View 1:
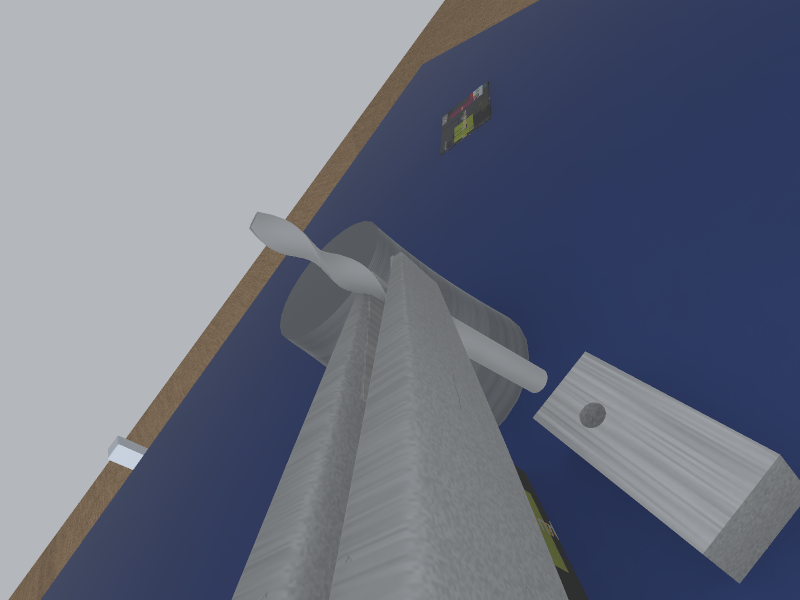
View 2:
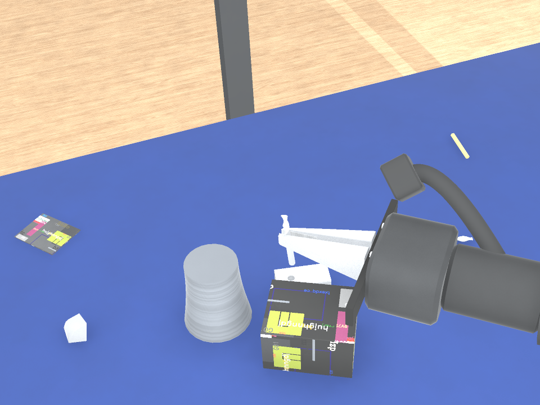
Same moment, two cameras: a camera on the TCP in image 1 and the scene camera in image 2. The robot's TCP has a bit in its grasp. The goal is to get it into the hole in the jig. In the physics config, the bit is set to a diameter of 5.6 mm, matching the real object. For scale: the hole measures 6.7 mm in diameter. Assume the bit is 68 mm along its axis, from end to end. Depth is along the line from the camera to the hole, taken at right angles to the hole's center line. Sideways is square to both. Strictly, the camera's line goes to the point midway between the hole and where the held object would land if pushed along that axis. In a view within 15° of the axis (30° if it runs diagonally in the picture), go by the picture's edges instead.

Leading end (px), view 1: (539, 381)
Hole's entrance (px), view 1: (592, 415)
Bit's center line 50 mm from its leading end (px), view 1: (345, 272)
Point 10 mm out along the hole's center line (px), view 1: (571, 395)
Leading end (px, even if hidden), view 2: (292, 263)
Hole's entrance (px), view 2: (291, 278)
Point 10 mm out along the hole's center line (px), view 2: (290, 270)
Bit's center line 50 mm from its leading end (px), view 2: (286, 229)
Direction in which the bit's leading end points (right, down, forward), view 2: [0.12, 0.63, 0.77]
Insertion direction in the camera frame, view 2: [0.04, 0.75, 0.66]
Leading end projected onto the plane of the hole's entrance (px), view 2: (292, 280)
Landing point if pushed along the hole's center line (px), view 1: (588, 425)
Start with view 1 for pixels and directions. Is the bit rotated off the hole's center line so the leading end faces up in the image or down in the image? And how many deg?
Up, 9°
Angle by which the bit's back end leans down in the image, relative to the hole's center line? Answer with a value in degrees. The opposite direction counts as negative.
9
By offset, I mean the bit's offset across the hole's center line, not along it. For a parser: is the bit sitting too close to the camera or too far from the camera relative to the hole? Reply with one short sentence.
It is too close to the camera.
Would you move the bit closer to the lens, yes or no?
No
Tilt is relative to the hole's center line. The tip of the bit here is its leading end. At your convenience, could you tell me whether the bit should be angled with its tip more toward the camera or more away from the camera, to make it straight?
Away
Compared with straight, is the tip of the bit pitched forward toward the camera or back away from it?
The tip is pitched forward toward the camera.
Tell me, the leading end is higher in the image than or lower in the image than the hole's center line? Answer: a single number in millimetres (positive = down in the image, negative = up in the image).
2.4
